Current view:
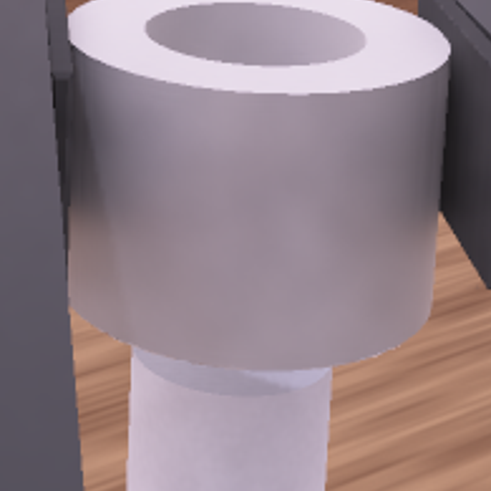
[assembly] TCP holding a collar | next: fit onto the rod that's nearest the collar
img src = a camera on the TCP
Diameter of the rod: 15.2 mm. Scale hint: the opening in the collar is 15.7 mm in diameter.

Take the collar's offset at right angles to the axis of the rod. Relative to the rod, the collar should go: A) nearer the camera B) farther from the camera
B
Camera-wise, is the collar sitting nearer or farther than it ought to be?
nearer
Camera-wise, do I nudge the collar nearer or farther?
farther
